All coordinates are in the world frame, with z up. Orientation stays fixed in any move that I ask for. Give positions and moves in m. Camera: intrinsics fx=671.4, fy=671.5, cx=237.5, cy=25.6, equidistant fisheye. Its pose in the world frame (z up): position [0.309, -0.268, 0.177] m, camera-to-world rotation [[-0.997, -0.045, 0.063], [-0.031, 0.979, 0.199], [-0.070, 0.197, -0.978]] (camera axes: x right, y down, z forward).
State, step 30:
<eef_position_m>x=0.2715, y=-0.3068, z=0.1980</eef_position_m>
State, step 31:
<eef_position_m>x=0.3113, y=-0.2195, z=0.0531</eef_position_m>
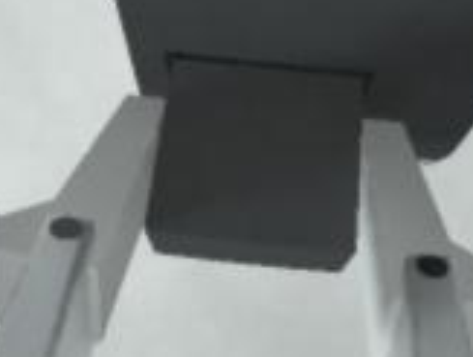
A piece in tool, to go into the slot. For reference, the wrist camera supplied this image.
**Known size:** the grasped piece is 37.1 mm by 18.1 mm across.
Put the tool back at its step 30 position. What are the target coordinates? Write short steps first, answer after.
Now at x=0.3113, y=-0.2195, z=0.0531
Move by x=-0.0398, y=-0.0873, z=0.1449
x: 0.3113 - 0.0398 = 0.2715
y: -0.2195 - 0.0873 = -0.3068
z: 0.0531 + 0.1449 = 0.1980
So: x=0.2715, y=-0.3068, z=0.1980
